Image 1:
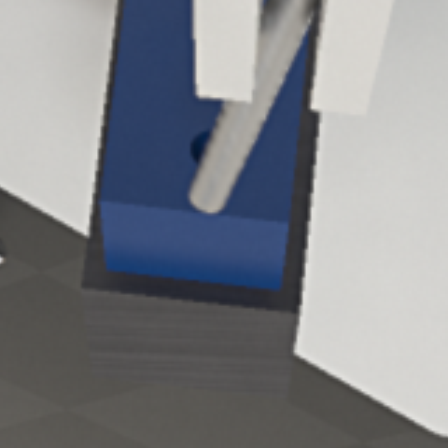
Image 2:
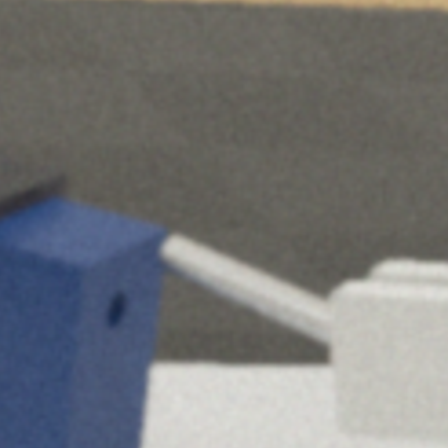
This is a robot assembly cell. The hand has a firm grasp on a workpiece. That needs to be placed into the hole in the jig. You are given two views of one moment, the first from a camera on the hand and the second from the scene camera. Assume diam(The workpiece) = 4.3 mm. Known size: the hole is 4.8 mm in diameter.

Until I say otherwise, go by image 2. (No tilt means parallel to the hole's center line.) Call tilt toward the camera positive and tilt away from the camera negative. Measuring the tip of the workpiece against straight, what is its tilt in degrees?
-10.3°
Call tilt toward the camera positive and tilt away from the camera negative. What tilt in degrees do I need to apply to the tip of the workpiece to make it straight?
+10.3°
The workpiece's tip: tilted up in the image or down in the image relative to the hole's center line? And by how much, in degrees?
up, 6.7 degrees
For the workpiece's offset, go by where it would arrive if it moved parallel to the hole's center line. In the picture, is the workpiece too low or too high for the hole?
It's too high in the picture.
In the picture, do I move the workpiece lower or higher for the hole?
Move it lower in the picture.
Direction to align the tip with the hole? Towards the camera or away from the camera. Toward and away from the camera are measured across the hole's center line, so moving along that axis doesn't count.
away
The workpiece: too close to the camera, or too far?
Too close
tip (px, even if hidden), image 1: (206, 196)
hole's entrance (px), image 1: (210, 149)
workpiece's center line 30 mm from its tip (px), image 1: (280, 28)
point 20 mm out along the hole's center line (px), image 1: (214, 45)
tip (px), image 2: (169, 252)
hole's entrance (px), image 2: (116, 309)
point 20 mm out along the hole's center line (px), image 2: (257, 351)
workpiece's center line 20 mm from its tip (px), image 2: (293, 307)
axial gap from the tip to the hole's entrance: 6.6 mm
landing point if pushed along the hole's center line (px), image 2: (123, 239)
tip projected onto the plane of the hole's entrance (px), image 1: (206, 225)
